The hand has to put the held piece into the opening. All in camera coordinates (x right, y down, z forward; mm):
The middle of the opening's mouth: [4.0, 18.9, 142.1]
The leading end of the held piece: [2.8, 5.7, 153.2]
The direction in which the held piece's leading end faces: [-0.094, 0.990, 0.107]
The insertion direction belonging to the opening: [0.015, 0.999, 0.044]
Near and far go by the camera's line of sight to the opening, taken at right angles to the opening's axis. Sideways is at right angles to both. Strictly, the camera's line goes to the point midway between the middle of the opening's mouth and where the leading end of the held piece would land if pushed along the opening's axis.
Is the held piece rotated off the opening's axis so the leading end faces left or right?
Left
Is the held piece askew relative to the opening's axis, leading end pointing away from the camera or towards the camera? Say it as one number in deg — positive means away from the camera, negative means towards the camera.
4
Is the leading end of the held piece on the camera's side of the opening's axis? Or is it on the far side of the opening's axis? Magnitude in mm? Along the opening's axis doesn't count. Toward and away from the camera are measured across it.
11.7 mm to the far side
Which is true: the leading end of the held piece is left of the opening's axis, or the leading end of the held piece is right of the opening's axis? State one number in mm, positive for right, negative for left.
-1.3
